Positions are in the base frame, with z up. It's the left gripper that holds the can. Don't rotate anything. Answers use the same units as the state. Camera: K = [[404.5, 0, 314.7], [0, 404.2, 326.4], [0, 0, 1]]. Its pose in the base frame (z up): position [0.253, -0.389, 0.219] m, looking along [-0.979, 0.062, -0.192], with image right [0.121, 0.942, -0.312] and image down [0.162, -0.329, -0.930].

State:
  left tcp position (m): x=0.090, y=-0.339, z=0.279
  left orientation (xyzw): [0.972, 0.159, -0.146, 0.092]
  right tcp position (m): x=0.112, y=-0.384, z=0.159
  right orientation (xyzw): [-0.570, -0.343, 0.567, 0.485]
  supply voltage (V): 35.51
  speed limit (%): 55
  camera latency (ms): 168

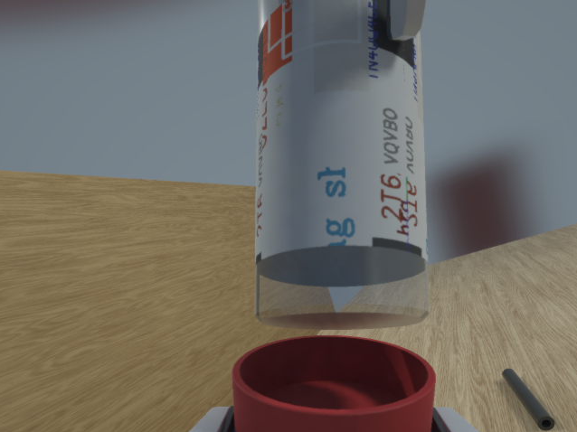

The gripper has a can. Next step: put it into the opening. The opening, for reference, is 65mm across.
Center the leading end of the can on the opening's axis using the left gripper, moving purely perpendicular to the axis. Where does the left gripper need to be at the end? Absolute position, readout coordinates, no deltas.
x=0.091, y=-0.342, z=0.280
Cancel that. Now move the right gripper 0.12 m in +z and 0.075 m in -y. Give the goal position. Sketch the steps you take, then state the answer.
Now at x=0.112, y=-0.384, z=0.159
Move by x=0.000, y=-0.075, z=0.120
x: 0.112 + 0.000 = 0.112
y: -0.384 - 0.075 = -0.459
z: 0.159 + 0.120 = 0.279
Answer: x=0.112, y=-0.459, z=0.279
